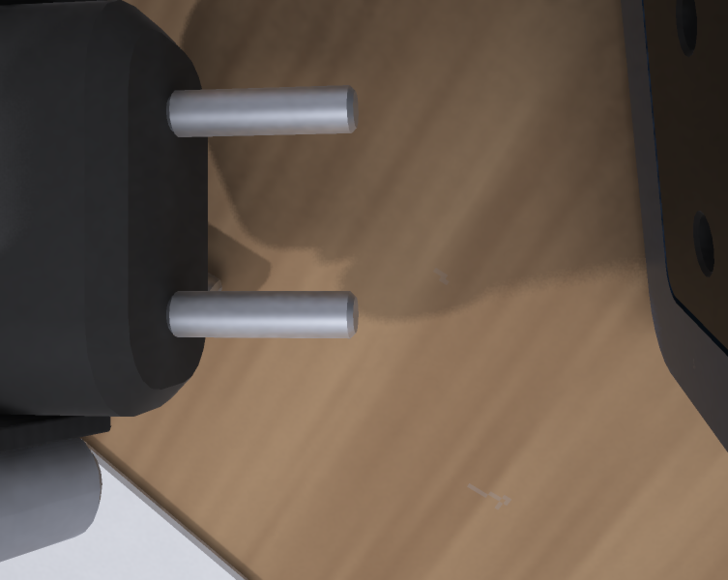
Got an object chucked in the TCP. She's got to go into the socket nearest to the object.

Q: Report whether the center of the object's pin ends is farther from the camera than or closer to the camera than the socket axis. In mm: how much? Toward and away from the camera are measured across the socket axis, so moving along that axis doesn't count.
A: 1.4 mm farther
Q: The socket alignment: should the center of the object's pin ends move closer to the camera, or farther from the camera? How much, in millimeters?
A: 1.4 mm closer
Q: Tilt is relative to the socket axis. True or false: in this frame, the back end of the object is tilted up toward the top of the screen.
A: True
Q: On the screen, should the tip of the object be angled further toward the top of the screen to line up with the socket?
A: Yes
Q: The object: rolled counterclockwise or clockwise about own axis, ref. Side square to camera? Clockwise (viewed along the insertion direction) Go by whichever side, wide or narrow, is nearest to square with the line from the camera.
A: Counterclockwise
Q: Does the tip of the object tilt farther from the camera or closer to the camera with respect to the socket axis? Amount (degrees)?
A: 0°
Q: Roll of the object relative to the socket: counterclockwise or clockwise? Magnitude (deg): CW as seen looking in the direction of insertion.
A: 15° counterclockwise
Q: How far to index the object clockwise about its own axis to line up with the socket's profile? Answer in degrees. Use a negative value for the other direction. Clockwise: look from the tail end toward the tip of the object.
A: 15
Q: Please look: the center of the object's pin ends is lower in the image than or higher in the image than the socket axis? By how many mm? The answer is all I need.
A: 1.7 mm lower
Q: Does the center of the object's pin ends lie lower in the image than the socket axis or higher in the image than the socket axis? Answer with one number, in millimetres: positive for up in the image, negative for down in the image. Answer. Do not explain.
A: -1.7
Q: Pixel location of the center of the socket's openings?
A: (694, 135)
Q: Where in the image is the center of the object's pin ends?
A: (355, 212)
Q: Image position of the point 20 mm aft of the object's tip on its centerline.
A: (148, 214)
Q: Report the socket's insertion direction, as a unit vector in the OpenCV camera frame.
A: [0.98, -0.15, -0.14]
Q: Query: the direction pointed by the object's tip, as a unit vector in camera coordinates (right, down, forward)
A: [0.99, 0.00, -0.11]
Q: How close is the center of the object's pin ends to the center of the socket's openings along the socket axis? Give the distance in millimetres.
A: 30.1 mm
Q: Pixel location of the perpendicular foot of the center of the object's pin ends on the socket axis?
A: (350, 193)
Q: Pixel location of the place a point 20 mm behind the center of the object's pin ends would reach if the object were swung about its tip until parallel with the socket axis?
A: (152, 245)
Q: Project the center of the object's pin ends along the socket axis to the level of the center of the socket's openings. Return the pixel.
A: (692, 156)
